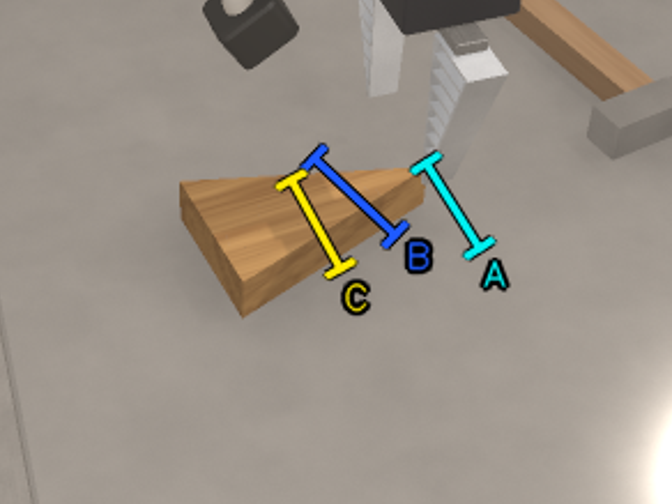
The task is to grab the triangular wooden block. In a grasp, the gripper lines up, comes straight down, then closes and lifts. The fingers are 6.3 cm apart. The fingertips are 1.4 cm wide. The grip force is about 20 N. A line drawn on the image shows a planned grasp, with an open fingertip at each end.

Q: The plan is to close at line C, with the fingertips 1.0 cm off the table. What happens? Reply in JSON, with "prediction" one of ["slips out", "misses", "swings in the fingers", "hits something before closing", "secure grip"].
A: {"prediction": "secure grip"}
